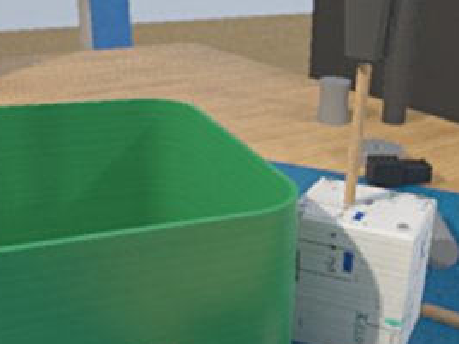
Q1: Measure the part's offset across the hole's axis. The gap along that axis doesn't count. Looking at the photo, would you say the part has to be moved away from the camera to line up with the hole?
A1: Yes

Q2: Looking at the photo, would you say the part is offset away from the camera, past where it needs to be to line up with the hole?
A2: No

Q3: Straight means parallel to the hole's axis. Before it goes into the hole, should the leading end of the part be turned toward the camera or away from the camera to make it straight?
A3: away

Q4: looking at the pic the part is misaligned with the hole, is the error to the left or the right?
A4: to the left
